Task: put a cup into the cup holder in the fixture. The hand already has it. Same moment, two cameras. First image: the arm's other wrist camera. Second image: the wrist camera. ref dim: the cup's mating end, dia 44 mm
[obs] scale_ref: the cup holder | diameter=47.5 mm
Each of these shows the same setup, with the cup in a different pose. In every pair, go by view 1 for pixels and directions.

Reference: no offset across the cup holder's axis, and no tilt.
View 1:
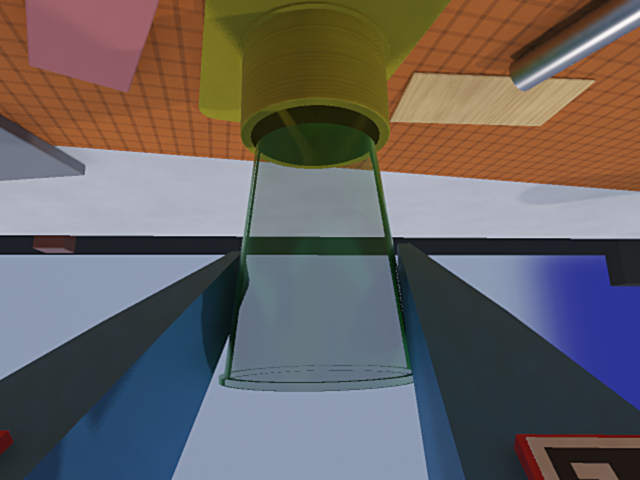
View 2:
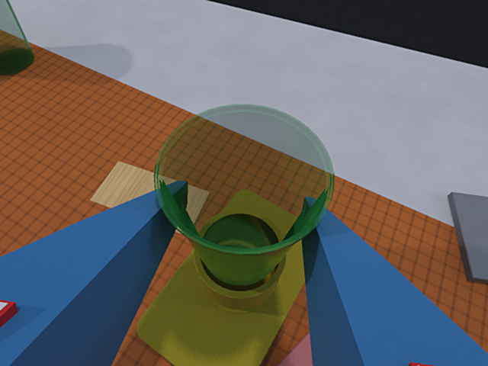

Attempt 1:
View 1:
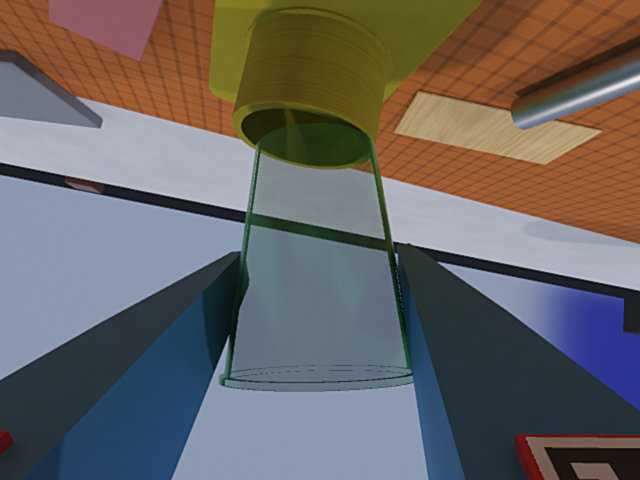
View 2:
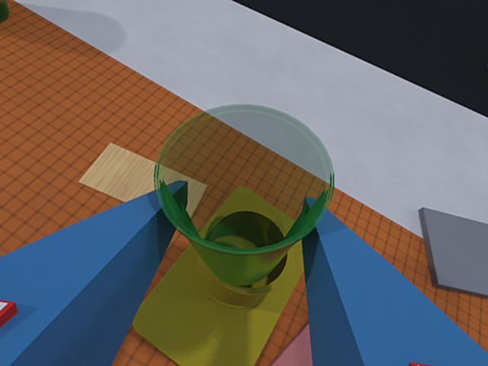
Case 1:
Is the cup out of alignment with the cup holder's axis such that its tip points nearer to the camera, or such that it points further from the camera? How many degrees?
Further, 3°

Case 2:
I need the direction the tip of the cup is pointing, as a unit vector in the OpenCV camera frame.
[-0.02, -0.97, 0.23]

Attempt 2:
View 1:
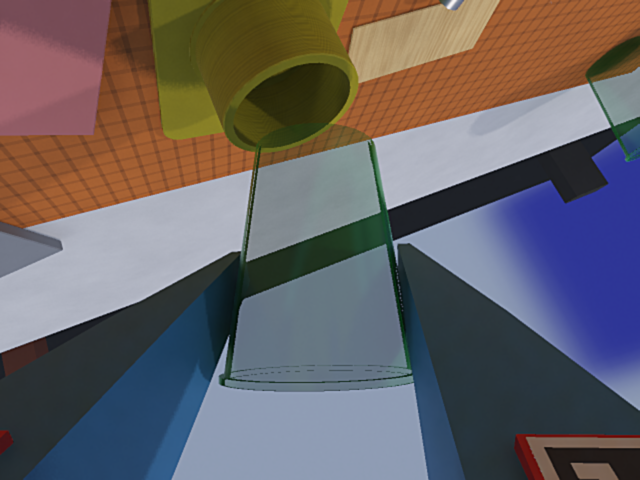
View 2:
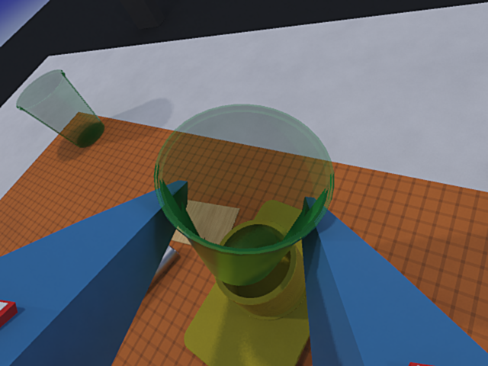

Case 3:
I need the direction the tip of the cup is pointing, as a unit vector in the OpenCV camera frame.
[-0.02, -0.97, 0.23]

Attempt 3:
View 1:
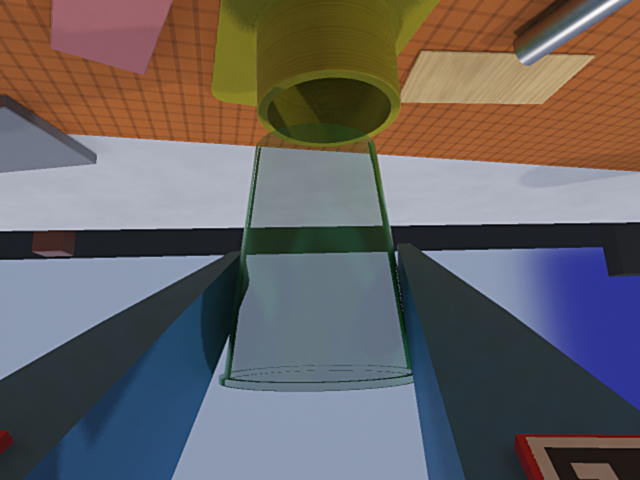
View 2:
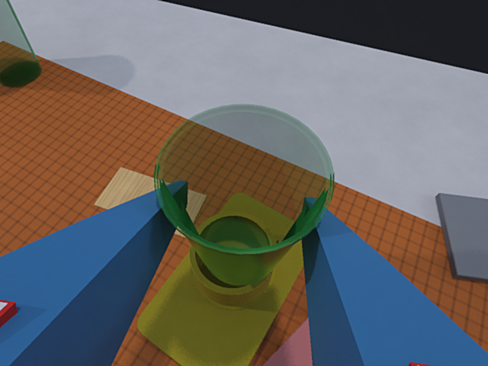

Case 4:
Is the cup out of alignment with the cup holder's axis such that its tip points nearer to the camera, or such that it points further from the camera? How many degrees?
0°

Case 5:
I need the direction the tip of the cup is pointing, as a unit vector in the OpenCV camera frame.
[-0.02, -0.97, 0.23]

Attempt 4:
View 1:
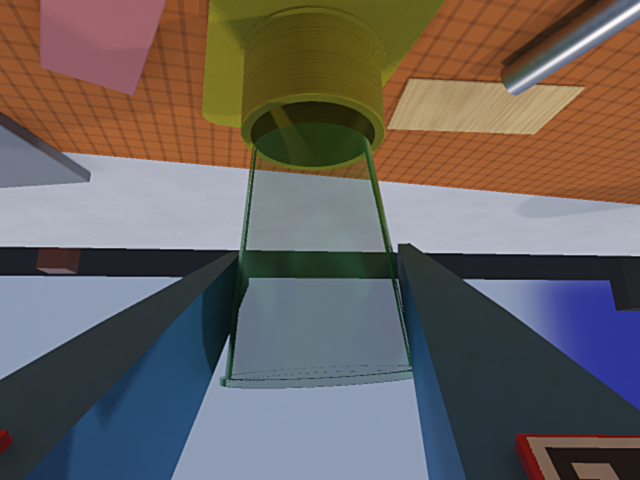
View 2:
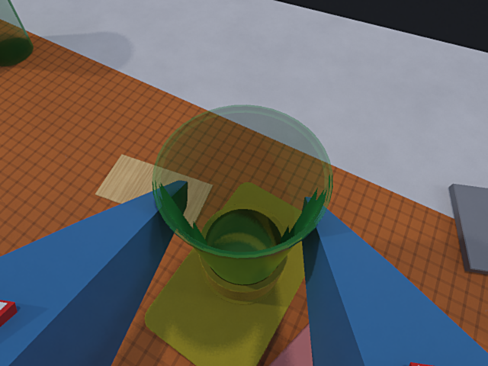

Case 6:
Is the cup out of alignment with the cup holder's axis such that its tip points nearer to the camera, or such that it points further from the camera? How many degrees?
Nearer, 2°

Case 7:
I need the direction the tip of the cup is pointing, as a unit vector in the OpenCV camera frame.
[-0.05, -0.97, 0.26]

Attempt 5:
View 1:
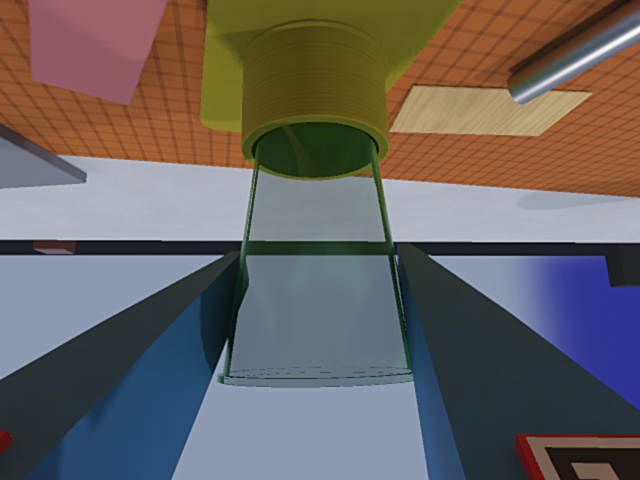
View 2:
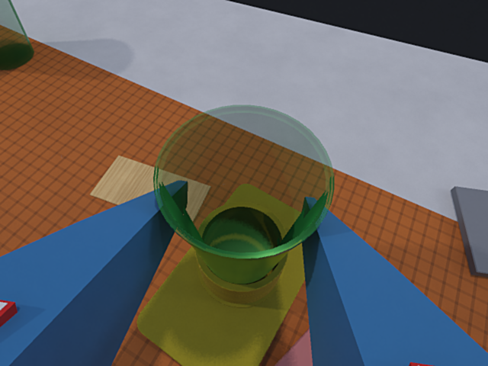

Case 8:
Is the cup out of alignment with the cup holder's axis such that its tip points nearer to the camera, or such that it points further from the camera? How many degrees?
Further, 2°

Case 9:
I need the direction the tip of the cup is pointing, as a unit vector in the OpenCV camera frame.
[-0.02, -0.97, 0.25]
